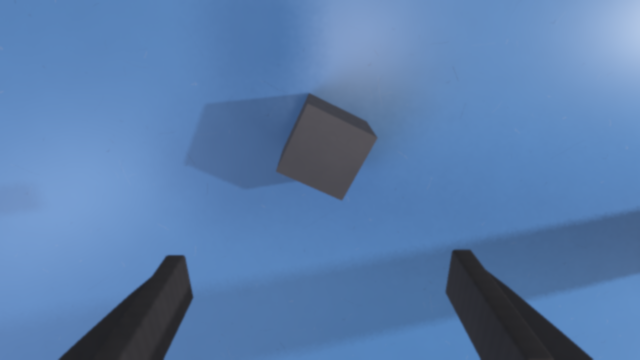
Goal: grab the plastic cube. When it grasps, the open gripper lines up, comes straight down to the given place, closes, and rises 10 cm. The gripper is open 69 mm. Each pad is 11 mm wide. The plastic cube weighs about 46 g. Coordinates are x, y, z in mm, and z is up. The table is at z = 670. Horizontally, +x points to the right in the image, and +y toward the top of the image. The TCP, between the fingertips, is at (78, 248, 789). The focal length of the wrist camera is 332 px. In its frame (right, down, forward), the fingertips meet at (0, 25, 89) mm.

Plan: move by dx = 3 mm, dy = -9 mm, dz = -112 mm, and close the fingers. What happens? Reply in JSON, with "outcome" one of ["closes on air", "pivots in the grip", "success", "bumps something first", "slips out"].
{"outcome": "slips out"}

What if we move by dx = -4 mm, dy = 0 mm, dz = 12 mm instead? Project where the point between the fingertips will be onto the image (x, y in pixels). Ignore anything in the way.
(302, 307)

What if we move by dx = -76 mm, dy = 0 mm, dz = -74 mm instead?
(156, 175)
